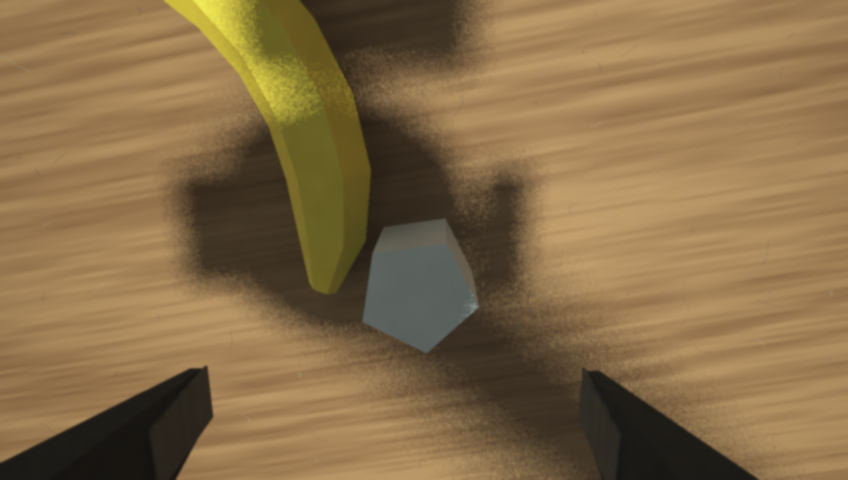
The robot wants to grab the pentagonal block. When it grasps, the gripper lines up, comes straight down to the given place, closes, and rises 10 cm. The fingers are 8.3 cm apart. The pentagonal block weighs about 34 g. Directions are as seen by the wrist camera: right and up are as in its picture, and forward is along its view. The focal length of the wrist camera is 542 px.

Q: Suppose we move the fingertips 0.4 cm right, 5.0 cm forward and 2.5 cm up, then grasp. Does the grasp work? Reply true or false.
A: false
